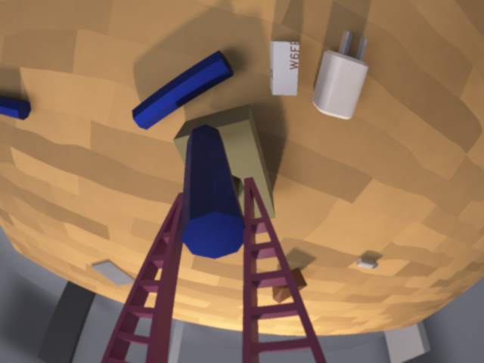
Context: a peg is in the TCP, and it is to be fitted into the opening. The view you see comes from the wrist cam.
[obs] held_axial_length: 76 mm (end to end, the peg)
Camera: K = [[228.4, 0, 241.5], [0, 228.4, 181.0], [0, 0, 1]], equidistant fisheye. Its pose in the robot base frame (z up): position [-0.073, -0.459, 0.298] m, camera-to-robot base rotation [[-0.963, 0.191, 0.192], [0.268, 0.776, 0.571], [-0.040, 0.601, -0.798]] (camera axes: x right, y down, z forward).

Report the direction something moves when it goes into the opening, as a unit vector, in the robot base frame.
[0.00, 0.00, -1.00]

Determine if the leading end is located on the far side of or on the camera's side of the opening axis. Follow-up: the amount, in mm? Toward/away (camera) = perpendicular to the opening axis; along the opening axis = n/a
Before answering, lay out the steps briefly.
Leading end at [205, 141], opening at [228, 187]
Gap along the axis ≈ 11.5 mm
Pushed straight in, it lands at [208, 132]
Its miss has a component of 48.9 px towards the camera
Scale that way ≈ 1.25 px/mm
Offset = 48.9 / 1.25 = 39.1 mm
=> Camera's side, 39.1 mm

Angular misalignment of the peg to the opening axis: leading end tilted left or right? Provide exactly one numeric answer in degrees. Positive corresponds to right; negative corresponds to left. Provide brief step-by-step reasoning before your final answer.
Leading end at [205, 141]
50 mm back along its center line: [209, 189]
If it were straight, that would be at [184, 197]
The difference has a component of 23.7 px right
At about 2.49 px/mm, that's 23.7 / 2.49 = 9.5 mm
Its tail end leans asin(9.5 / 50) = 11° that way, so its leading end points left
=> -11

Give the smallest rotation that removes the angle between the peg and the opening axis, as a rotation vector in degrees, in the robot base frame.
[-1, 13, 0]

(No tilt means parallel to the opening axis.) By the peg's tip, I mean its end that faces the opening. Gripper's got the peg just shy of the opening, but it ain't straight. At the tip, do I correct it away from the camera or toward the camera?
Toward

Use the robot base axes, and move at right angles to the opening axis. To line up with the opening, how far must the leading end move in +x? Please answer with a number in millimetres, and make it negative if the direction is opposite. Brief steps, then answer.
Move right ≈ 21.3 mm, along [-0.87, 0.50, 0.00]
Move away from the camera ≈ 39.1 mm, along [0.50, 0.87, 0.00]
x: 21.3 × -0.87 + 39.1 × 0.5 = 1.0 mm
=> 1.0

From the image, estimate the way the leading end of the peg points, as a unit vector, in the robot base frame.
[0.23, 0.01, -0.97]

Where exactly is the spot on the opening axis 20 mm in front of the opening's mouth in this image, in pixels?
[225, 206]

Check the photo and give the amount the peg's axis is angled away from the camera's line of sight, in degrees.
22°
